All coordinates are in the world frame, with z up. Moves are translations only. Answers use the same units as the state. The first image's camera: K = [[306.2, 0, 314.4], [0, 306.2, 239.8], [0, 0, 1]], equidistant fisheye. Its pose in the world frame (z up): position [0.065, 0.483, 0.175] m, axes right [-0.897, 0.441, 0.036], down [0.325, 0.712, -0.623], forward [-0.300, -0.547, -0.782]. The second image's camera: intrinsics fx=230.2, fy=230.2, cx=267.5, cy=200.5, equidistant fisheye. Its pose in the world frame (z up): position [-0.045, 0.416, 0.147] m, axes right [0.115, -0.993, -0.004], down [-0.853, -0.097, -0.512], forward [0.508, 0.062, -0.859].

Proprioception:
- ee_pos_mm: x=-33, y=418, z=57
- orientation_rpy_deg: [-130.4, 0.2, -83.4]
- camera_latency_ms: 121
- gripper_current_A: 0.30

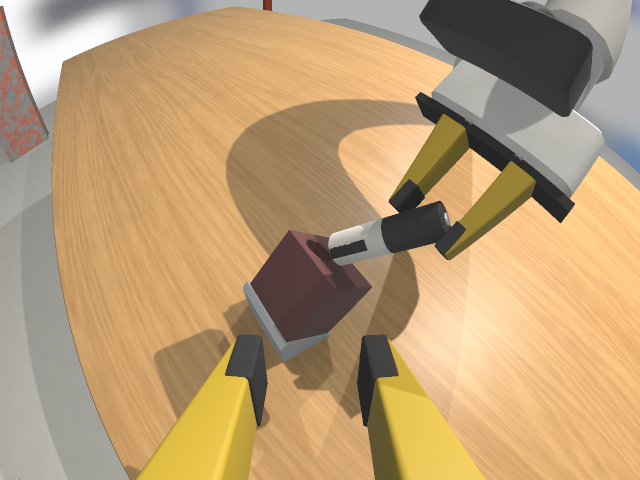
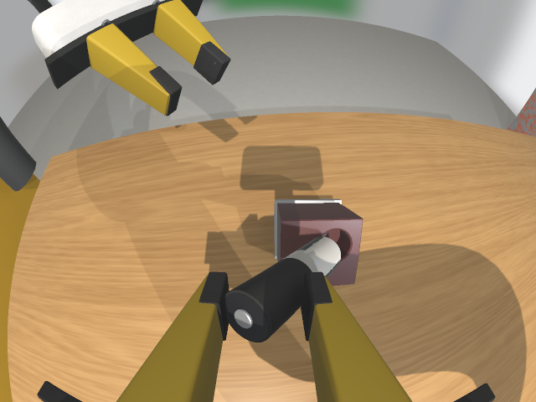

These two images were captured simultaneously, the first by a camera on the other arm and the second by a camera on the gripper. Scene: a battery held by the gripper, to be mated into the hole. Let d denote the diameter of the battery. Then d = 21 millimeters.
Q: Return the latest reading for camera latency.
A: 121 ms

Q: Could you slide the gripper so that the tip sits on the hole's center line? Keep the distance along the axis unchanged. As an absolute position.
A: x=-31, y=409, z=57

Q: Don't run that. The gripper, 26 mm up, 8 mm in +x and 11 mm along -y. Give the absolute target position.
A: x=-25, y=407, z=83
